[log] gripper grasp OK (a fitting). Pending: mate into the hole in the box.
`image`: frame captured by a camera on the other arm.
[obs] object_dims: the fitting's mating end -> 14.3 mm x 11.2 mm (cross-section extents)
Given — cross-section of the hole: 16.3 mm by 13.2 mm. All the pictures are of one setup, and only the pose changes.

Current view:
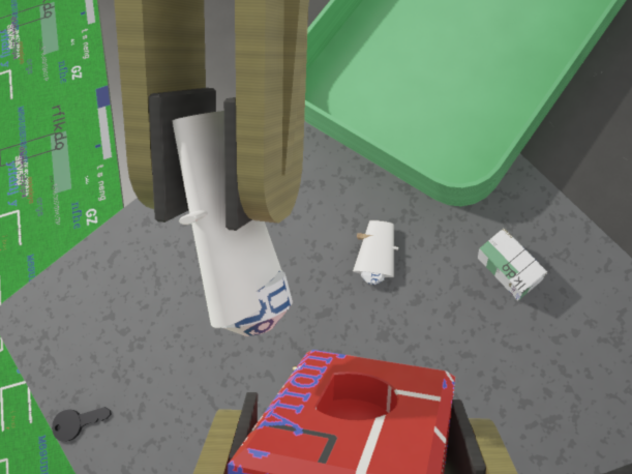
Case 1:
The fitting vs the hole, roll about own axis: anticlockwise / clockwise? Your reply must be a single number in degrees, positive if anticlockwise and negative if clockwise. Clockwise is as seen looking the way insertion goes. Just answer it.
0
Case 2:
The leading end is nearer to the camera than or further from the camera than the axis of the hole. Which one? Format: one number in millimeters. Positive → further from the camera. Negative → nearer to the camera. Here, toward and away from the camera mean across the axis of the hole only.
5
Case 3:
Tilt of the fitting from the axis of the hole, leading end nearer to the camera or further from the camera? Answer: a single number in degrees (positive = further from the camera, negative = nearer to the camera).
-4
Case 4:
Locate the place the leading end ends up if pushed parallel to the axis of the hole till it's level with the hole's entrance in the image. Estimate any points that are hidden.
(258, 379)

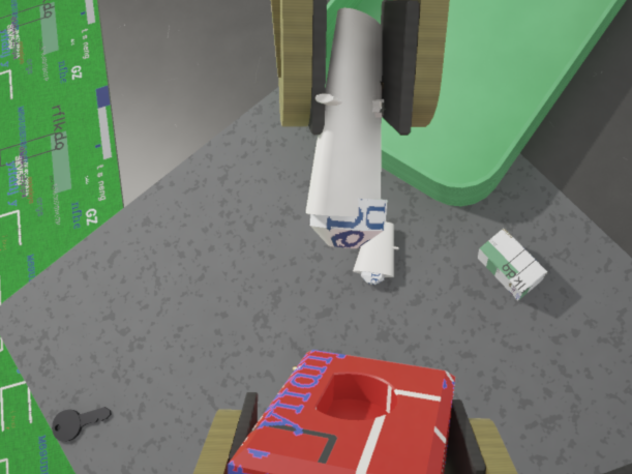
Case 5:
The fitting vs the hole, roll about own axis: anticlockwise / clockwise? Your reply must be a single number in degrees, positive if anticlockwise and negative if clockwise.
-8
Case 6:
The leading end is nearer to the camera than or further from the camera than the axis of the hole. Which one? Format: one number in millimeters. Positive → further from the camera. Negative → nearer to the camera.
5
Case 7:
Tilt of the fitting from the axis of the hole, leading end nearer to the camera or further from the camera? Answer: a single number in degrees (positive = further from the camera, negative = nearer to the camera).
-11
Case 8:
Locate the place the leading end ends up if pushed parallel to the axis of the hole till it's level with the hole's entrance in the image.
(336, 378)

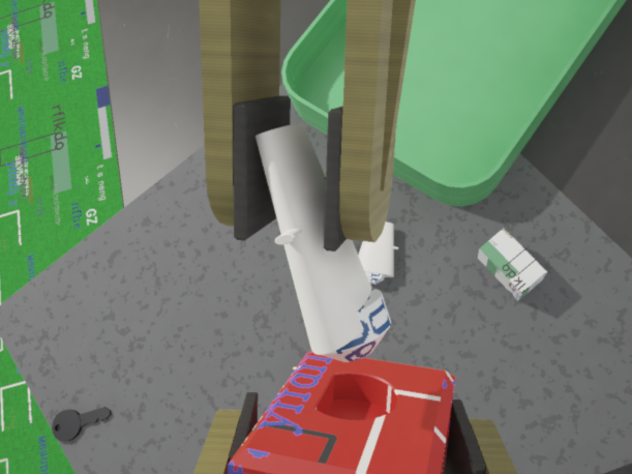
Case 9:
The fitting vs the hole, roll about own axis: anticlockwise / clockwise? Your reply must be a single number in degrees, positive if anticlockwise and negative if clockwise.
0
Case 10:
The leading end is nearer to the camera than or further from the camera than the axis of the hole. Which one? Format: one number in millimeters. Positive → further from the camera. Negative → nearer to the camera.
-5
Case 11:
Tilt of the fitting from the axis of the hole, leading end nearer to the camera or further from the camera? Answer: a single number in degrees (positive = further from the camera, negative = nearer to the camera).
-5
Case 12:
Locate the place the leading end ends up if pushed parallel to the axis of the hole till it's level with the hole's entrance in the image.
(353, 408)

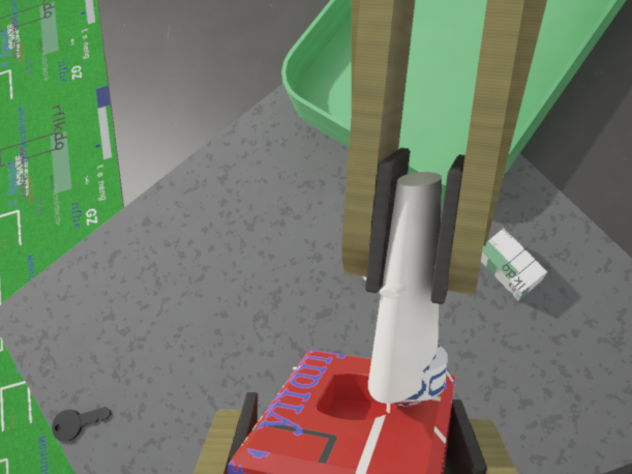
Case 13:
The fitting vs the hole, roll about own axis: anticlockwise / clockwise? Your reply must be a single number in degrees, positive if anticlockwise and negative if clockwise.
-8
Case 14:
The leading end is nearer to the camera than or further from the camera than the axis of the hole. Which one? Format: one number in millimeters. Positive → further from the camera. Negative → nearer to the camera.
-1
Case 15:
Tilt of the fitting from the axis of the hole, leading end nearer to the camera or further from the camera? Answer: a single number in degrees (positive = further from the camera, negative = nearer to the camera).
0
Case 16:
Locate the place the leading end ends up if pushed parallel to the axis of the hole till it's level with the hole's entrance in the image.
(401, 402)

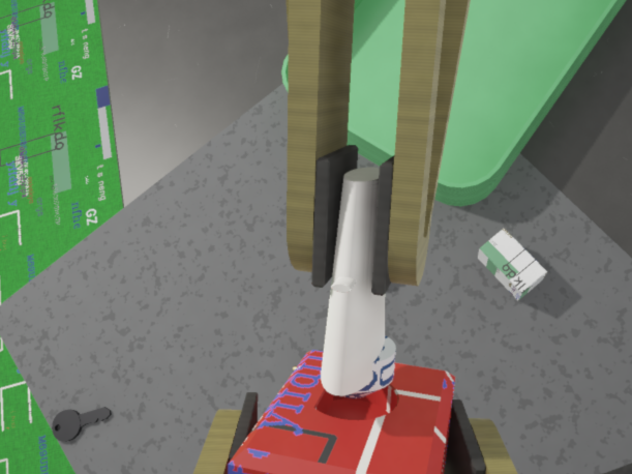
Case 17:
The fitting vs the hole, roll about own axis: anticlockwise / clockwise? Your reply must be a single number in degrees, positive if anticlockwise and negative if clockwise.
0
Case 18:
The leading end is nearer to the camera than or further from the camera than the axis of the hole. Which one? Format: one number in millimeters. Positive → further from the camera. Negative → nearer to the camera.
0
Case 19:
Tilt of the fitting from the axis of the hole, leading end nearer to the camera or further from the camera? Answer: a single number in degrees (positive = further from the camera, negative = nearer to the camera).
0
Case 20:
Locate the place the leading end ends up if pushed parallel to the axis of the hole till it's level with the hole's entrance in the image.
(352, 394)

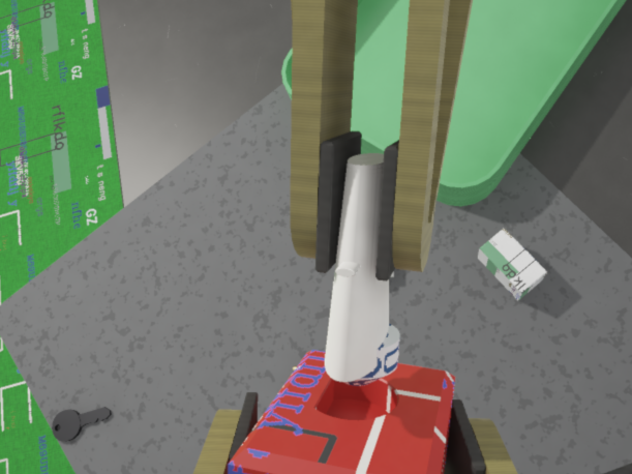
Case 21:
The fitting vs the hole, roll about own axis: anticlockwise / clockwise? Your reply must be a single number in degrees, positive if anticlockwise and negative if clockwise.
0
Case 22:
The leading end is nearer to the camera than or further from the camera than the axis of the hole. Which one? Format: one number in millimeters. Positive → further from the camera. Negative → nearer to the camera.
0
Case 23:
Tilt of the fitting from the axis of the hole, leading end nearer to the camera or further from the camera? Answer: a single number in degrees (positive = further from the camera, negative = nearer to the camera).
0
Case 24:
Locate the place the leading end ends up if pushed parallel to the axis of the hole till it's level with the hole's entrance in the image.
(355, 394)

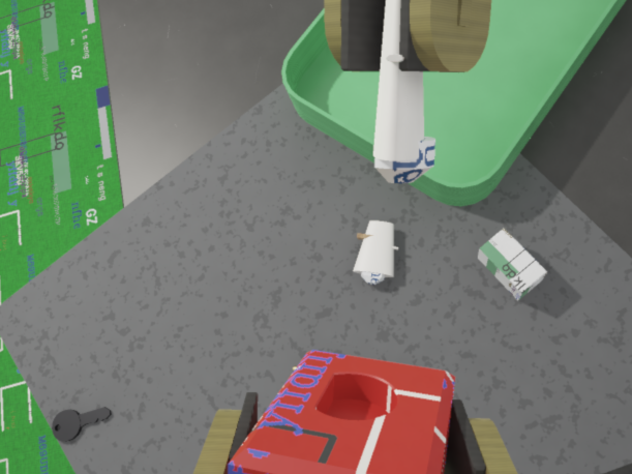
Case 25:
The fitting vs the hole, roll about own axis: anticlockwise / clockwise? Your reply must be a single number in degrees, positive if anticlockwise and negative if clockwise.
3
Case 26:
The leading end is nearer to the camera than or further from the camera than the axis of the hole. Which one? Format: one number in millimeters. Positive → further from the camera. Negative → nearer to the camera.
26
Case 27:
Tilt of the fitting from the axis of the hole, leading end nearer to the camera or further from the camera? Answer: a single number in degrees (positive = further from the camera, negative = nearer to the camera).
-1
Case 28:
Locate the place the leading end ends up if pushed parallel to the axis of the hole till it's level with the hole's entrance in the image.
(387, 337)

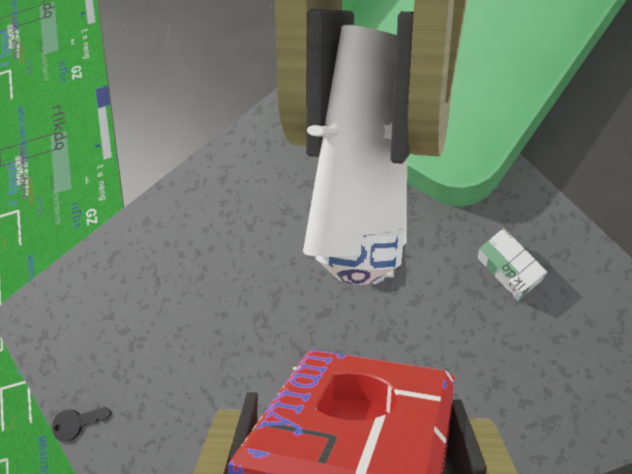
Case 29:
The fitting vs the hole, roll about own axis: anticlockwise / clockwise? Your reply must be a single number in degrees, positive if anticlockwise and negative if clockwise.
-24
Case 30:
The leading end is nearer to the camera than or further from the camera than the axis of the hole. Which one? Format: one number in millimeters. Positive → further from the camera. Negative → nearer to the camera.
-3
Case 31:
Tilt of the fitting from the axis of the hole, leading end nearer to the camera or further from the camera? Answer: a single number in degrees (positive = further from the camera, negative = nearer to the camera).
-5
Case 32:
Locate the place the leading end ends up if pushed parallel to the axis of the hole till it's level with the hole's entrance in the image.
(349, 403)
